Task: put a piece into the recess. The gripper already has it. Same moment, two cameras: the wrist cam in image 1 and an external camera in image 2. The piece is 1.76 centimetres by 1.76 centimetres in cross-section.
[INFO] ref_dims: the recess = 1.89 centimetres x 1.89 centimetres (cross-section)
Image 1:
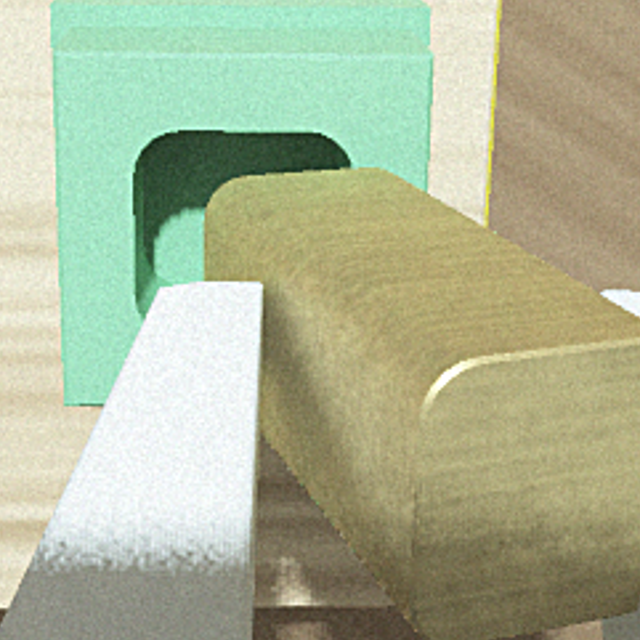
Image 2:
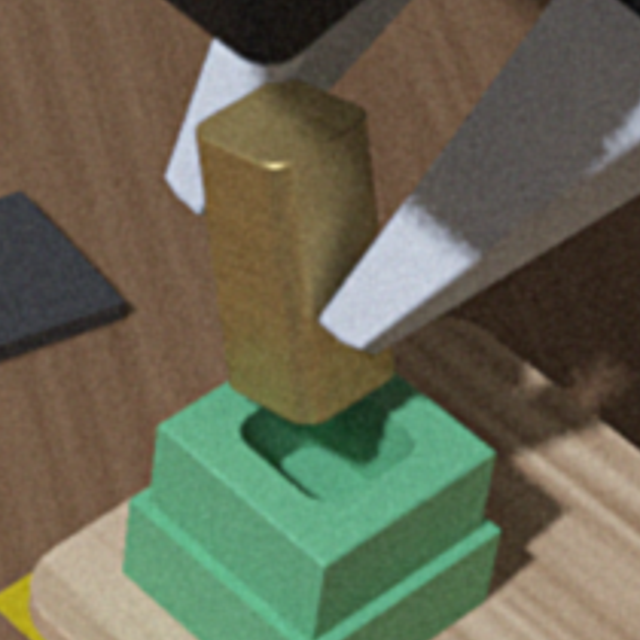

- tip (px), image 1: [305, 274]
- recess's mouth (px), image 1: [243, 237]
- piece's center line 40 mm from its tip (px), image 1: [556, 492]
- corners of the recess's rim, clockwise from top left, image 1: [132, 130], [355, 131], [348, 339], [135, 340]
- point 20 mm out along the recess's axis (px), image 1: [247, 316]
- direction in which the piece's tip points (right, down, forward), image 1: [-0.33, -0.28, 0.90]
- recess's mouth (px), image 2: [326, 437]
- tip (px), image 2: [311, 377]
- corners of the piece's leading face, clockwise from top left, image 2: [218, 384], [312, 326], [405, 371], [310, 431]
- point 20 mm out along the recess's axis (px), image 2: [342, 335]
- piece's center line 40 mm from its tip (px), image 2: [279, 122]
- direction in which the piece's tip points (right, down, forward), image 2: [0.19, 0.82, 0.54]
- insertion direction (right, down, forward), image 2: [0.01, 0.68, 0.73]
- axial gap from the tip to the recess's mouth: 6.7 mm
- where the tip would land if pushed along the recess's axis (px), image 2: [306, 411]
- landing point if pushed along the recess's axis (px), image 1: [300, 250]
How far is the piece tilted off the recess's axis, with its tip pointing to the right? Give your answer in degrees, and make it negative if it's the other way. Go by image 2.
13
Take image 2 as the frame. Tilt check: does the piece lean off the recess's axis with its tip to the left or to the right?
right
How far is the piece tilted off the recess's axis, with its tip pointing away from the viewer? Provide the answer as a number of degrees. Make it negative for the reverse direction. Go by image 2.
-11
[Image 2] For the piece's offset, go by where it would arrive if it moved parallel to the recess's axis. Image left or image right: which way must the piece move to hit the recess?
Image right
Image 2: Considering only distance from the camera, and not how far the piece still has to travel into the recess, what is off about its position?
It is too far from the camera
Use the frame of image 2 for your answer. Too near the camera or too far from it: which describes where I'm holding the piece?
Too far from it.
